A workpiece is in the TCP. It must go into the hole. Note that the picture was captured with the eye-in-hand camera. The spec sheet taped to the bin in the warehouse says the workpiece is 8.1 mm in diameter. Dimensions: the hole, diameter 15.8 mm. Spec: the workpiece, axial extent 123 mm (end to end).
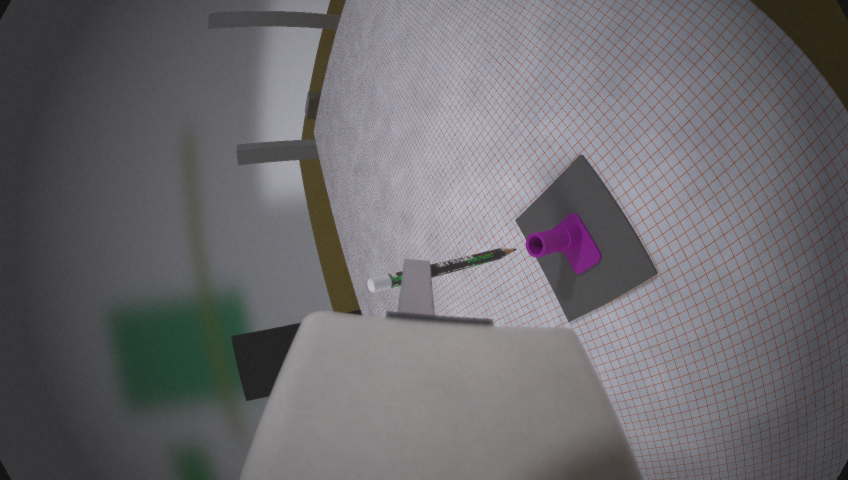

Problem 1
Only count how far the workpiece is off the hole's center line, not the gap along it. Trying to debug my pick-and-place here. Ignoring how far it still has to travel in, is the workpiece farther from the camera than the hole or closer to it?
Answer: Closer
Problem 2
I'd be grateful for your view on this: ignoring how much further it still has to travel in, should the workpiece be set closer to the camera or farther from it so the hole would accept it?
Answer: farther
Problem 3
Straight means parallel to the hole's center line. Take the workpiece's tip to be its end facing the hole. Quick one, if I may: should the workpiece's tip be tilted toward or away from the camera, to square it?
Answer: Toward
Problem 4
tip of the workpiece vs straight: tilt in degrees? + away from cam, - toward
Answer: +2.3°
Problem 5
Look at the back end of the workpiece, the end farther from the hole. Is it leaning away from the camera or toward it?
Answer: Toward it
